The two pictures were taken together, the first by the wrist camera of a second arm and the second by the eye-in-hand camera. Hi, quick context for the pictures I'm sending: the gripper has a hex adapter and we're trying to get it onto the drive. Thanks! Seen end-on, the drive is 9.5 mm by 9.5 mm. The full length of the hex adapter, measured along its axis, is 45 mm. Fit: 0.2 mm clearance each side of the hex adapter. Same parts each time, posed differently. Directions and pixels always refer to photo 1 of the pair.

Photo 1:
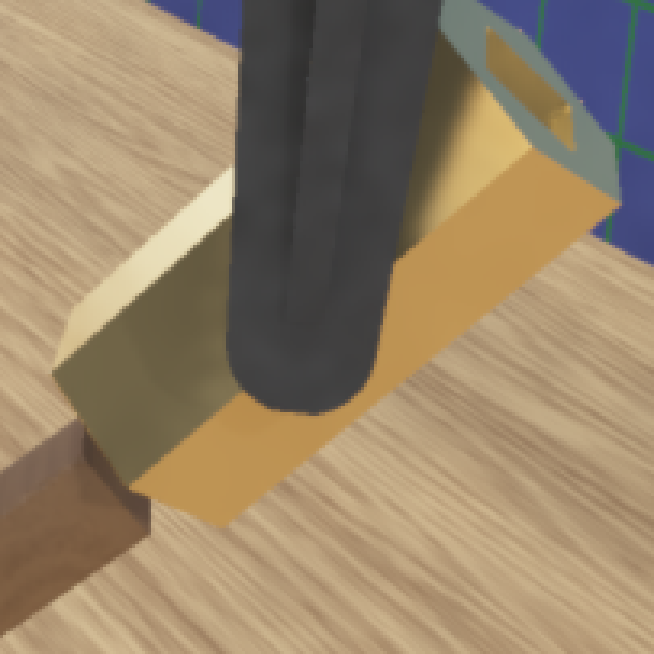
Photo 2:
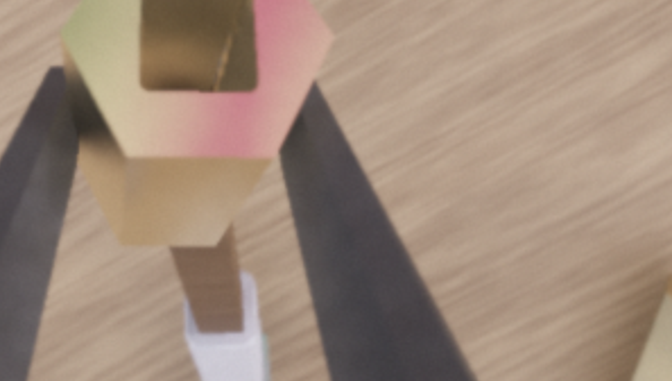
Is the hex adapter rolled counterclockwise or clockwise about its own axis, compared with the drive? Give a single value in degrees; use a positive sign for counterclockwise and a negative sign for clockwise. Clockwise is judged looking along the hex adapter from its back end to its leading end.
-0.4
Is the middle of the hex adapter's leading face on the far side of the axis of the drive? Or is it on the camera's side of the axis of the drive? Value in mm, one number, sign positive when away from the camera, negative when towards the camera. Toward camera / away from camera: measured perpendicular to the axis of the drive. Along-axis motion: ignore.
1.2
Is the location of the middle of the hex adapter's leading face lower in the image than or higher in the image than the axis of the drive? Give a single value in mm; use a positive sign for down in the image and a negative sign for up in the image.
-2.5
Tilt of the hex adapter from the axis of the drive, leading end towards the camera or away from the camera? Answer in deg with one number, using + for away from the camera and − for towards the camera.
11.8
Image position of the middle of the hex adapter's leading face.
(143, 418)
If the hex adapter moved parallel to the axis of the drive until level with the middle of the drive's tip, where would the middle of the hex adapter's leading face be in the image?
(104, 446)
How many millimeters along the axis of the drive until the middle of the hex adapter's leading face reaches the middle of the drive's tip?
4.4 mm

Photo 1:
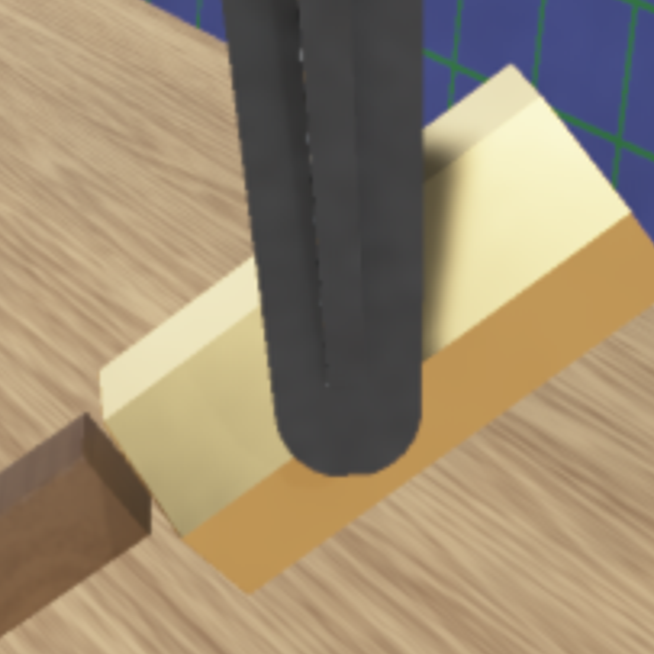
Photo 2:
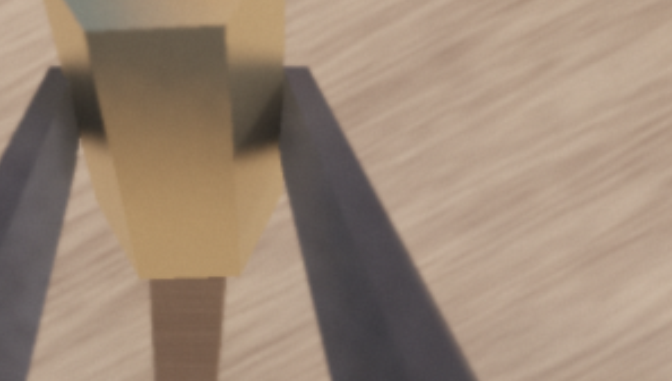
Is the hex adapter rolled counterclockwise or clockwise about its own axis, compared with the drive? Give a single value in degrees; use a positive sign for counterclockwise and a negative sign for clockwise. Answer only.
0.0
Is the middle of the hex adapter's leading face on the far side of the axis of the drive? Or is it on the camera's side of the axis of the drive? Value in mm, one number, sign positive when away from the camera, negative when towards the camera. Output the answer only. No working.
1.0
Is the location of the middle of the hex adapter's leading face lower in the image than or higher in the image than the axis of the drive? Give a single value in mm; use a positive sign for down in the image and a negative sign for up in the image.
3.3
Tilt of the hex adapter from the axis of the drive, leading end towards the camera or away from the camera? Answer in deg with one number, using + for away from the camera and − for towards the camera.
-3.9
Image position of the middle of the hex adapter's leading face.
(170, 483)
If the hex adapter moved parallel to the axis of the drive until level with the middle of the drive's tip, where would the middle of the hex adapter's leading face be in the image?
(141, 502)
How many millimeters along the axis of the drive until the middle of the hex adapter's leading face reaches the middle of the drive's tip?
3.1 mm

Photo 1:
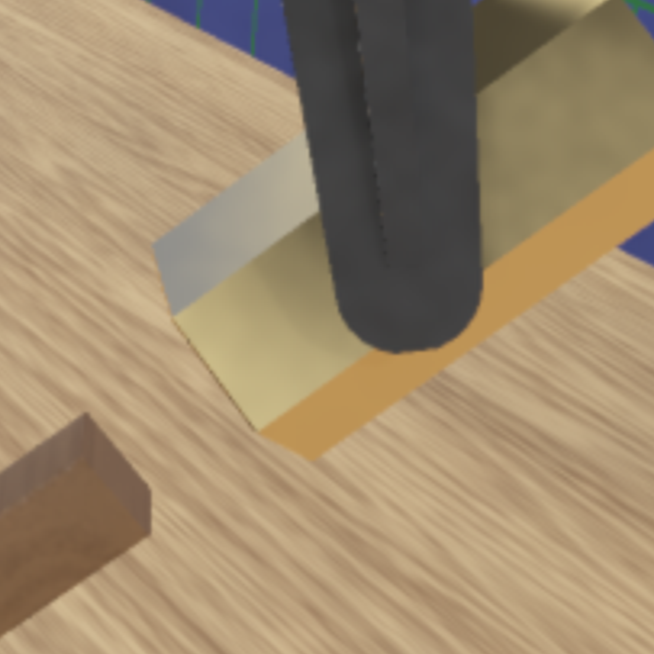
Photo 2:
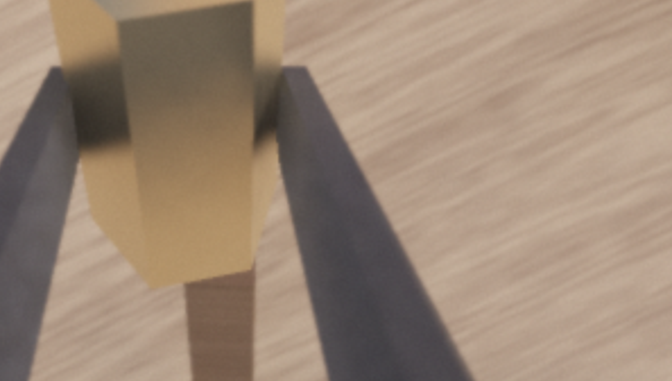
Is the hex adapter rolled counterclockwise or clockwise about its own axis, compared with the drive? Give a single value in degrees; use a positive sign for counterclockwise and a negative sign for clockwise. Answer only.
14.6
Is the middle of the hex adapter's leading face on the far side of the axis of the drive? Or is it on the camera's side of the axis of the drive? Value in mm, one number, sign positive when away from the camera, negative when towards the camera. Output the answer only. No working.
3.4
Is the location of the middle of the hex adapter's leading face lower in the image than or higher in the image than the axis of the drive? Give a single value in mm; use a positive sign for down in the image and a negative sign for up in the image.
-2.8
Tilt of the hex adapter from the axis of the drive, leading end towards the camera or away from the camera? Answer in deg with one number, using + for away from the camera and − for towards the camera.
0.4
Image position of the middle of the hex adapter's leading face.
(228, 354)
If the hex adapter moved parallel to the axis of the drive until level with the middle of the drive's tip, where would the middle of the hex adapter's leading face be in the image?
(107, 439)
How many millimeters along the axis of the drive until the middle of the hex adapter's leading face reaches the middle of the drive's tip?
13.3 mm
